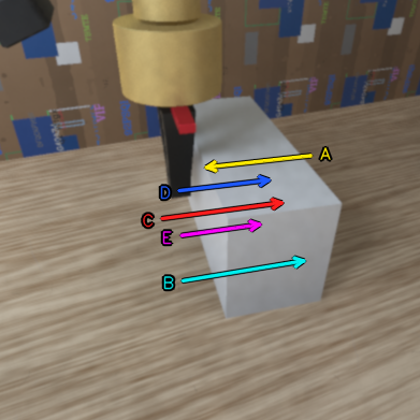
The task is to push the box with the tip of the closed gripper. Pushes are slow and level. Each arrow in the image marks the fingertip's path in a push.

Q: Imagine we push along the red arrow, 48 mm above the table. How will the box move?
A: It slides, and turns counterclockwise by about 30° (seen from above).
